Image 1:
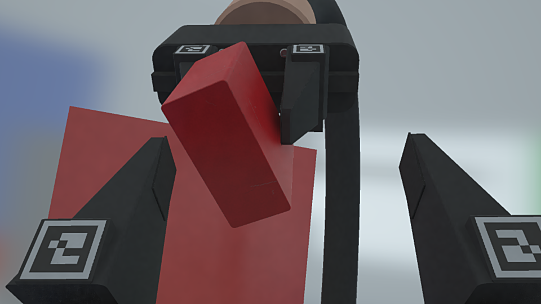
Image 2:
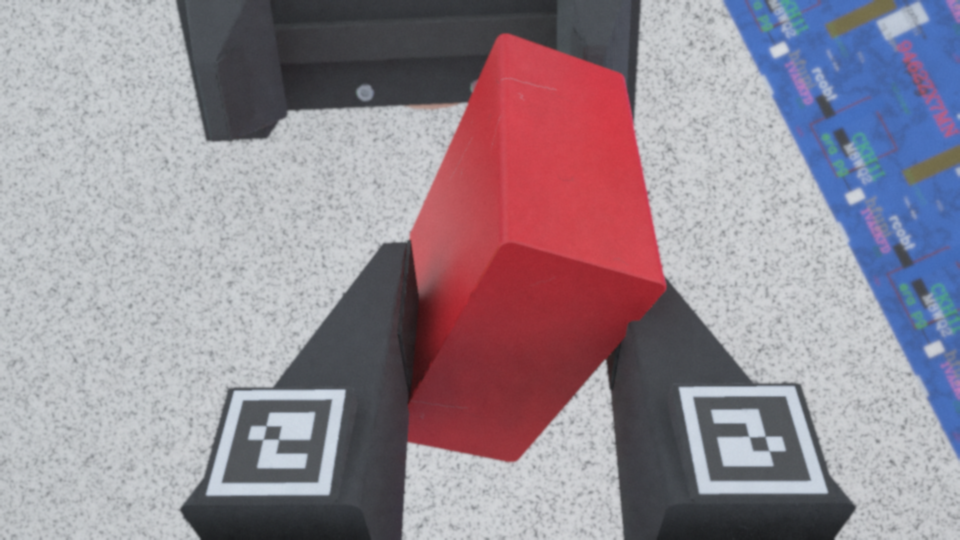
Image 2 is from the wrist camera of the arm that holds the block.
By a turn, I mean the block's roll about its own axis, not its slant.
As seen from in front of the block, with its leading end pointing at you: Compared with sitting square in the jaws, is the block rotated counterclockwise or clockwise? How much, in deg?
counterclockwise, 23°
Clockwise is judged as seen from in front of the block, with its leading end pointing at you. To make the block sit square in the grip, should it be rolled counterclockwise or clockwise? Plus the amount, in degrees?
clockwise, 23°
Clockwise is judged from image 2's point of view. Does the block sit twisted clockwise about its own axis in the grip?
yes
